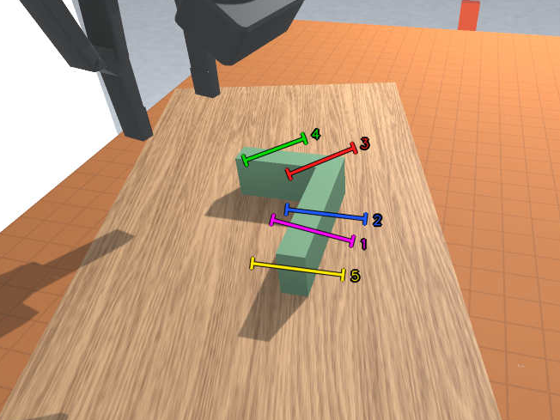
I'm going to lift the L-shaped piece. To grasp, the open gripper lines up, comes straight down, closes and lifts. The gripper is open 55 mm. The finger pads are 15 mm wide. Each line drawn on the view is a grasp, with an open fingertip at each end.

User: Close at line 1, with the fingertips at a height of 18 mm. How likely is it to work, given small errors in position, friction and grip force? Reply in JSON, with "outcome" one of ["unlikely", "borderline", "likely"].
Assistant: {"outcome": "likely"}
